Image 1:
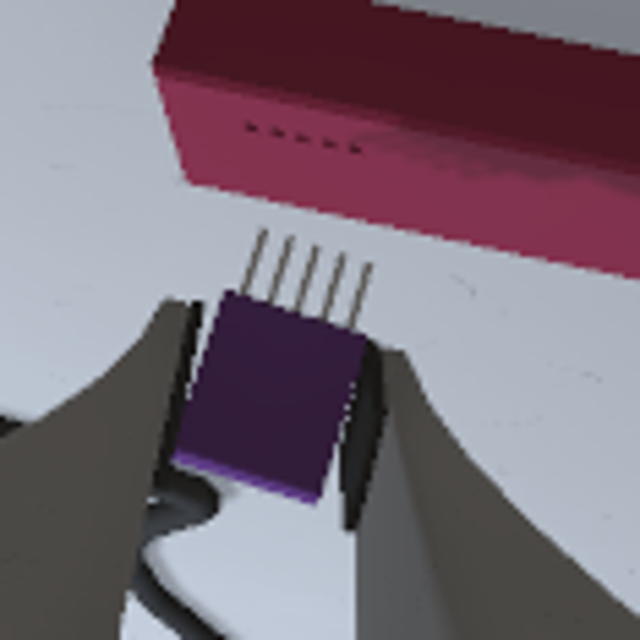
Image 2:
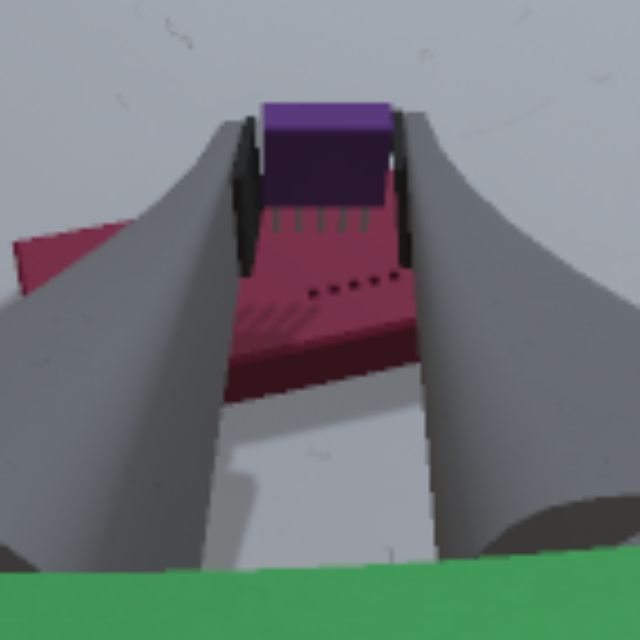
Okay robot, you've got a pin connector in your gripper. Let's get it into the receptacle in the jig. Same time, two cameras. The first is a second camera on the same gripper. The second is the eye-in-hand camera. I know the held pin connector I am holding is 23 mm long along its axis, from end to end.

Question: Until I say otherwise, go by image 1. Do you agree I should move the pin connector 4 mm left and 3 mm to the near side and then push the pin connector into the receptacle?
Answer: No. Roll the pin connector 13° counterclockwise, as seen from its rear end. Then make that move, and slide it straight in.
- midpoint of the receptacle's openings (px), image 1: [303, 138]
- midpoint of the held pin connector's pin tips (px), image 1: [317, 246]
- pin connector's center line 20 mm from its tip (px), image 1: [255, 443]
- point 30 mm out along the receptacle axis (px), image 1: [207, 431]
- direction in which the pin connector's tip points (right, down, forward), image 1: [0.25, -0.84, 0.49]
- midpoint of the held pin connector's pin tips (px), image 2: [320, 228]
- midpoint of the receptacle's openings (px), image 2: [354, 284]
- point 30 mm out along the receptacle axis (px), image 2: [368, 149]
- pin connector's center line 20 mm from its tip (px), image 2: [326, 134]
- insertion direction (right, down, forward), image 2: [-0.10, 0.66, 0.75]
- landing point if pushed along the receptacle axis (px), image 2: [318, 265]
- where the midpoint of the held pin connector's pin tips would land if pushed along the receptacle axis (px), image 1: [342, 165]
